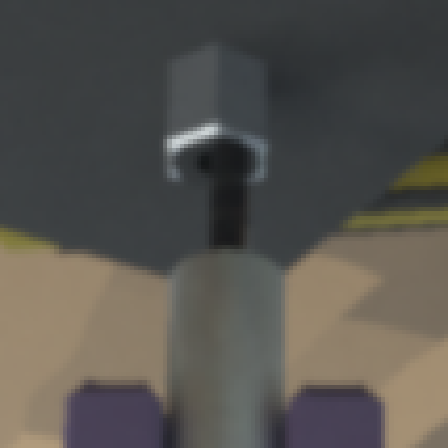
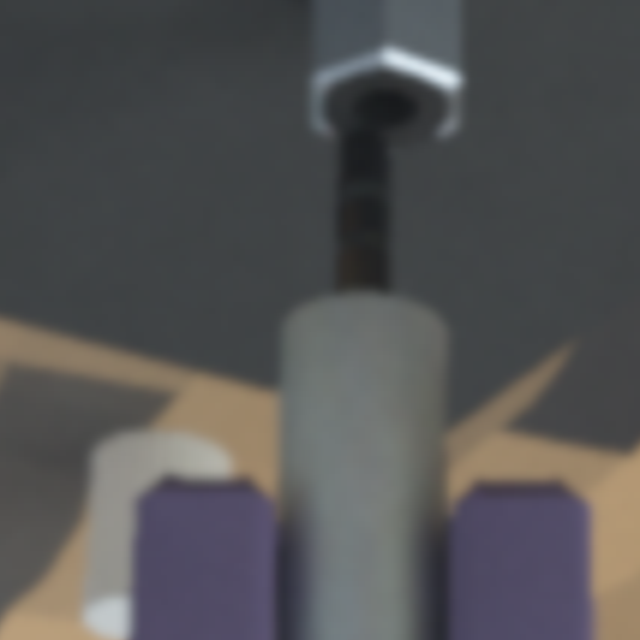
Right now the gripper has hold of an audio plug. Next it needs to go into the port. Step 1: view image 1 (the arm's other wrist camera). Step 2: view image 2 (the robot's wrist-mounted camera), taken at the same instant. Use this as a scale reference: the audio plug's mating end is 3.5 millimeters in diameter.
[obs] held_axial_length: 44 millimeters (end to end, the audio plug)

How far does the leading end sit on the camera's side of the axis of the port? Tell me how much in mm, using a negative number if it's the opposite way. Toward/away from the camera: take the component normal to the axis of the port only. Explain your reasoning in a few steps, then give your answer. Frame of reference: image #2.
Image #2: leading end at (364,140), port at (385,108)
Image #1: leading end at (230,144), port at (216,163)
Let g be the gap along the axis, d the offset away from image #2's camera, and s the offset to the right in image #2
s ≈ -1.3 mm
In image #2 it looks 2.0 mm out along the axis: 0.81 g + 0.59 d = 2.0
In image #1 it looks -1.6 mm out along the axis: 0.82 g - 0.57 d + 0.01 s = -1.6
Solving: g = 0.2 mm, d = 3.1 mm
Final answer: -3.1
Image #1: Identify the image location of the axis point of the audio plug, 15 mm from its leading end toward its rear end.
(227,291)
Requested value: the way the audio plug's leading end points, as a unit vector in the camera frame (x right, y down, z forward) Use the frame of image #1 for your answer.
[0.02, -0.94, 0.35]
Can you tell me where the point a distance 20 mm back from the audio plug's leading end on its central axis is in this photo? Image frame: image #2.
(362,424)
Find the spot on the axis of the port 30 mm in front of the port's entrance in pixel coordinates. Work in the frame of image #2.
(381,553)
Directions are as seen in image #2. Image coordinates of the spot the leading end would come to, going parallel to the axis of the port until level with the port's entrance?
(364,138)
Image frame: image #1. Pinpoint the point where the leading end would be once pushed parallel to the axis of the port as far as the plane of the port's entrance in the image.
(230,143)
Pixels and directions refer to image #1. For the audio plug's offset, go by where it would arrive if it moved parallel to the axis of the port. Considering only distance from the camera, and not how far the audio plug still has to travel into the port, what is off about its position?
It is too close to the camera
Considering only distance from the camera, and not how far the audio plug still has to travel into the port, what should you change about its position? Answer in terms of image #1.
Move it farther from the camera
